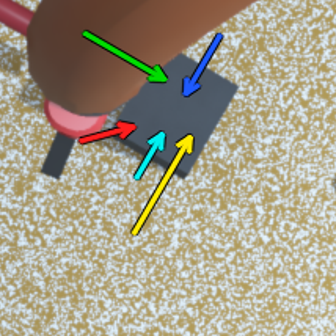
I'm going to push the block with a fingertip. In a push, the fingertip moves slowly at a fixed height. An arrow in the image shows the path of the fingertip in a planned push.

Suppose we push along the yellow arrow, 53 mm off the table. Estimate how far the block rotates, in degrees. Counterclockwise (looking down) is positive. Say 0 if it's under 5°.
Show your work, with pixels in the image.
The push goes from (134, 232) to (190, 137).
In the image, it goes mostly up.
The center of mass is at (173, 113). Projected to the push's height, it's at (175, 108).
The push's line passes right of the center of mass.
Pushing up, right of the center of mass, turns it counterclockwise.
Answer: 19
